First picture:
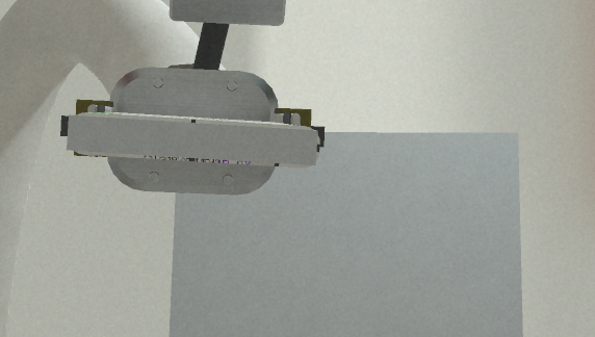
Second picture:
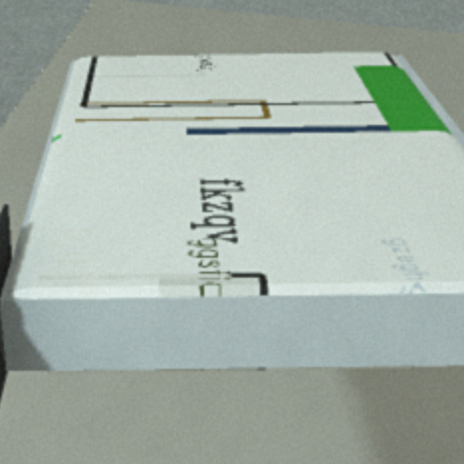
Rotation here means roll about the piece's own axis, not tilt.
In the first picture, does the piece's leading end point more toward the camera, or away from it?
toward
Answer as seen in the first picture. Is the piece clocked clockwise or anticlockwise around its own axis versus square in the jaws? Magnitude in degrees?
clockwise, 1.2°
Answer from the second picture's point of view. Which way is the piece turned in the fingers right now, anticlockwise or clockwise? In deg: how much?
anticlockwise, 1.2°
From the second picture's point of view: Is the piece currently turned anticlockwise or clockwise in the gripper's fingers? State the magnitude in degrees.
anticlockwise, 1.2°
